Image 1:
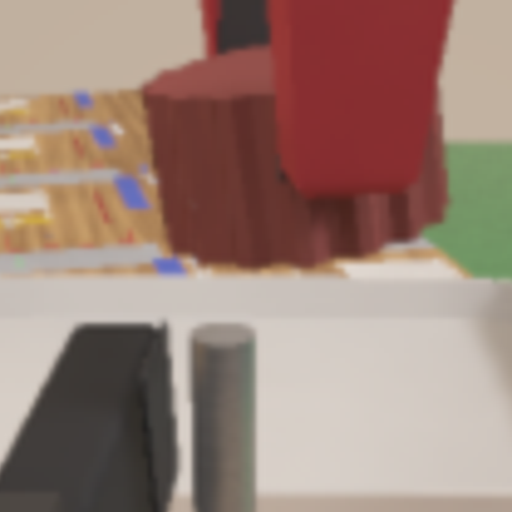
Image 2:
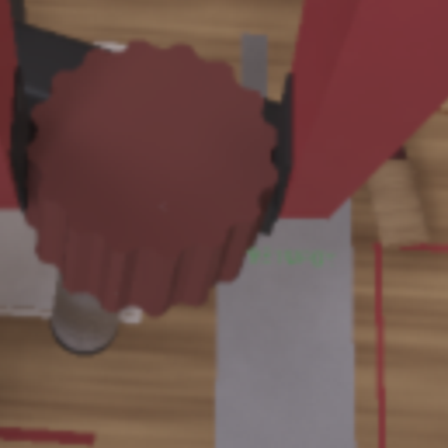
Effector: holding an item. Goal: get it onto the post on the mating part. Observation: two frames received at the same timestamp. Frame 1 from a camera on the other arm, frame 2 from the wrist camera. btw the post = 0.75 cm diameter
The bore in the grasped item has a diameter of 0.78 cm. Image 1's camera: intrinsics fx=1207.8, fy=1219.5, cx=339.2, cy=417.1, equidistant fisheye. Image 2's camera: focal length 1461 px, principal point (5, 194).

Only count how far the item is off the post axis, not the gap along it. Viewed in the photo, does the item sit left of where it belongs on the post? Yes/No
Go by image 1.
No

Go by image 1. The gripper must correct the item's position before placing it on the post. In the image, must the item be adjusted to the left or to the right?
To the left

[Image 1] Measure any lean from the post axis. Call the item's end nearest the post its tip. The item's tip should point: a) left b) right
a

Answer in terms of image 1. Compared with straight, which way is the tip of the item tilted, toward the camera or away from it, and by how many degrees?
Away from the camera, 2.4°

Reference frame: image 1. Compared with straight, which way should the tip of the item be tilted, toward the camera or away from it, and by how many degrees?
Toward the camera, 2.4°

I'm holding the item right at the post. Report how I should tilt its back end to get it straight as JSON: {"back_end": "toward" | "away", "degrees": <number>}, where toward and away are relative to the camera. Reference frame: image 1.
{"back_end": "away", "degrees": 2.4}

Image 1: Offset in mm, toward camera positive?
-5.2 mm

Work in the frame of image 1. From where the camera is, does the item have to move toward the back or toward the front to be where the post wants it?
front

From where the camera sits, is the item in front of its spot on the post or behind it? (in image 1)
behind
